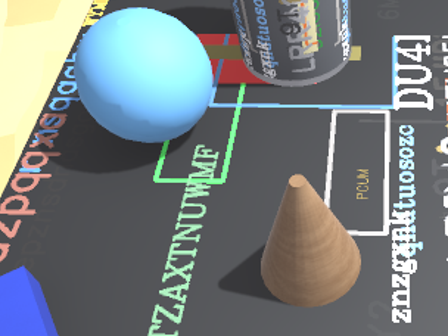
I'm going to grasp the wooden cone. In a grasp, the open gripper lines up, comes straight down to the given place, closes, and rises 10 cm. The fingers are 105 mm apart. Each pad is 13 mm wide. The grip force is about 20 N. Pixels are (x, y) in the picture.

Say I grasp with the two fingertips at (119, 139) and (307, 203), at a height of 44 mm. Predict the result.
A finger hits the wooden cone on the way in.
